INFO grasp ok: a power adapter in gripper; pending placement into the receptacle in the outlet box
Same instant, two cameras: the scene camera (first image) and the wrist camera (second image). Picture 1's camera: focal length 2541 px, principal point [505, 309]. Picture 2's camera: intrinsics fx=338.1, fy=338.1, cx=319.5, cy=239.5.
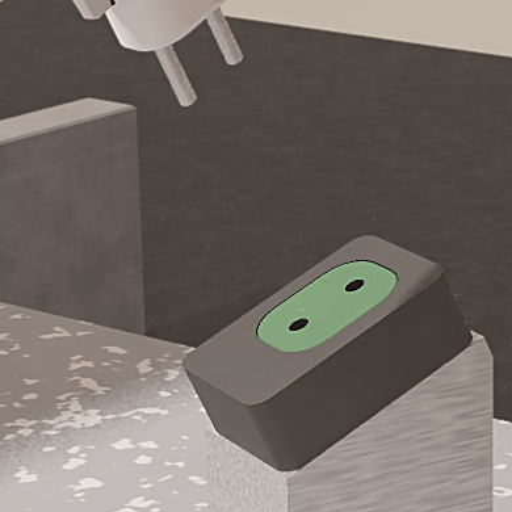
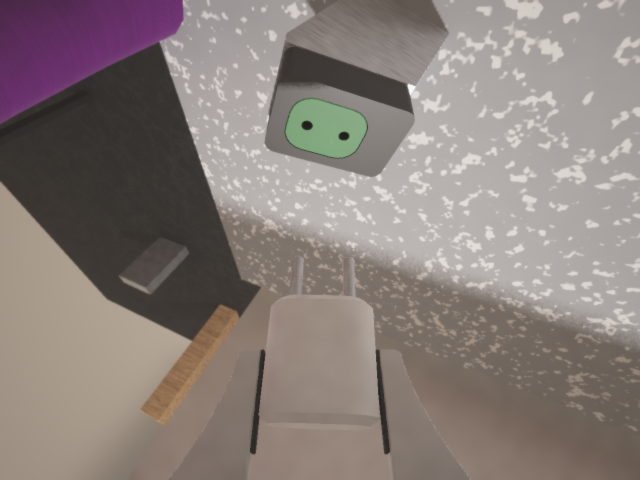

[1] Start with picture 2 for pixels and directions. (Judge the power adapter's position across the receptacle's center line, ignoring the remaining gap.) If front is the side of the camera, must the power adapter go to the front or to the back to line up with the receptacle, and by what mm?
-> To the front, 2 mm.
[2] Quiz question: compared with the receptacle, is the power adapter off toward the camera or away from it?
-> Away from it
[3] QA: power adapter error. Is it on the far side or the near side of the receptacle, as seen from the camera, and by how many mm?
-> Far side, 2 mm
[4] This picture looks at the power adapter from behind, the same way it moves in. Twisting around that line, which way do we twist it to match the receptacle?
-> Clockwise.
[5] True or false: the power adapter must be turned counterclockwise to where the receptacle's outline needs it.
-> False
